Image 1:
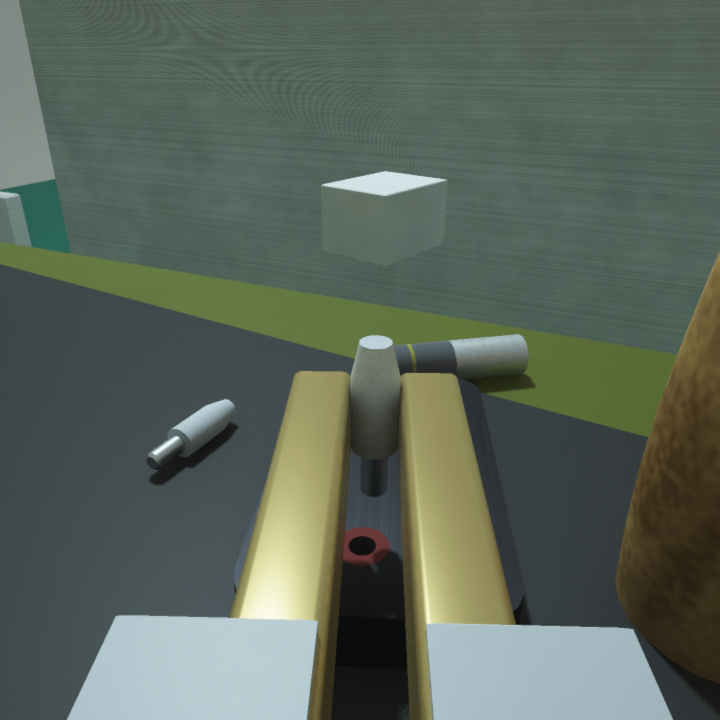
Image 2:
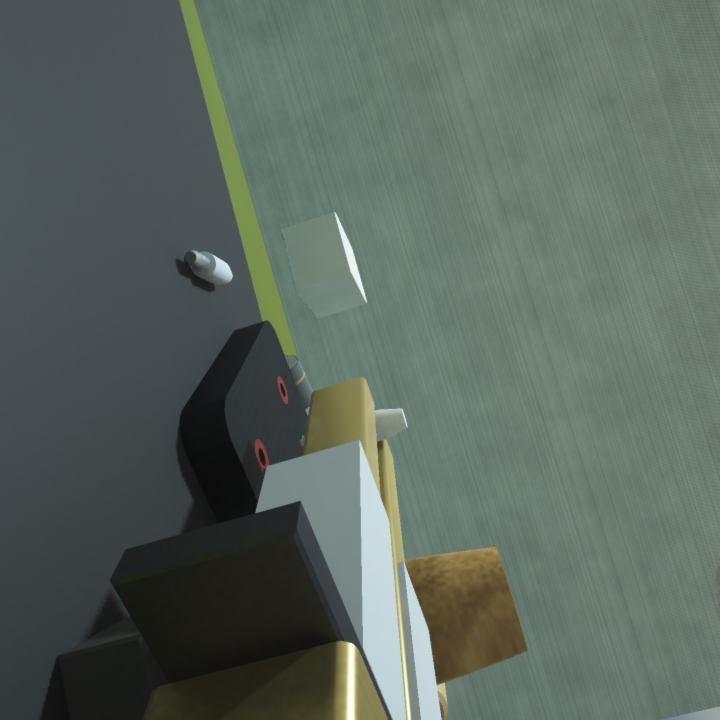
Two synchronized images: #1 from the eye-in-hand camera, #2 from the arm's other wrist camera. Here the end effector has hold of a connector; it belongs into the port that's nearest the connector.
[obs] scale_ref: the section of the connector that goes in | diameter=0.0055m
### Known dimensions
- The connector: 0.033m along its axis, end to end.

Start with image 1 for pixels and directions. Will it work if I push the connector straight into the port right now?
Not yet. Shift the connector 2.3 mm left and 3.1 mm to the near side. Then push it straight in.
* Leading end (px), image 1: [373, 491]
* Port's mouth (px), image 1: [362, 545]
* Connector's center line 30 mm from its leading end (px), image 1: [375, 358]
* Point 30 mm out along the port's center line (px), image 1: [362, 421]
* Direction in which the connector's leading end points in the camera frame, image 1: [0.00, 0.90, 0.44]
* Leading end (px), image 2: [301, 447]
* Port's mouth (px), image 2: [262, 457]
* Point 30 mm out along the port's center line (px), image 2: [356, 430]
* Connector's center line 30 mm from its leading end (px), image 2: [394, 420]
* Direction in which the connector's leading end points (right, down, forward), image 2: [-0.95, 0.29, 0.10]
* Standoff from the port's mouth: 11.5 mm
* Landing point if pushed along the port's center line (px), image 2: [266, 457]
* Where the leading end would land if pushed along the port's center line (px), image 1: [373, 535]
